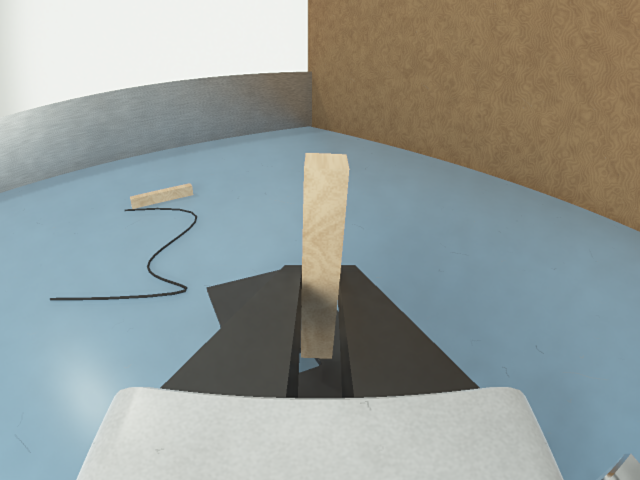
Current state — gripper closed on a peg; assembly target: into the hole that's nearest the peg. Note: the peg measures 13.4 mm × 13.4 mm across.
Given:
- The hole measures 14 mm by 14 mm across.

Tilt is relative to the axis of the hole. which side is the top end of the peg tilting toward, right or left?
right
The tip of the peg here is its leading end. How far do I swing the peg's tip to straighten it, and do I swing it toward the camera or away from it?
5°, toward the camera
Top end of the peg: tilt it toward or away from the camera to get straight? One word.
away
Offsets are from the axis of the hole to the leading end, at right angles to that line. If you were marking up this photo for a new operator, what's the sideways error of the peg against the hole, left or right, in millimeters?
Right, 7.0 mm
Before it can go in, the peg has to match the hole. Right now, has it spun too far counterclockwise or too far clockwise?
clockwise
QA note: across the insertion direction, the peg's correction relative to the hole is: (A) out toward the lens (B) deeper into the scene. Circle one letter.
B
